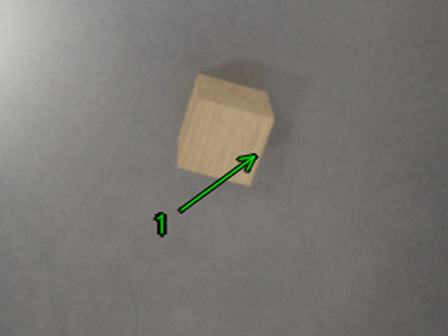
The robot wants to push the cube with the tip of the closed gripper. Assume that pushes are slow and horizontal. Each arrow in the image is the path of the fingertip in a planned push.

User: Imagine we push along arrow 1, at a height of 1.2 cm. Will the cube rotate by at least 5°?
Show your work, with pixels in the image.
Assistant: The push goes from (180, 210) to (254, 156).
In the image, it goes mostly right.
The center of mass is at (223, 128). Projected to the push's height, it's at (222, 124).
The push's line passes below the center of mass.
Pushing right, below the center of mass, turns it counterclockwise.
Answer: Yes.
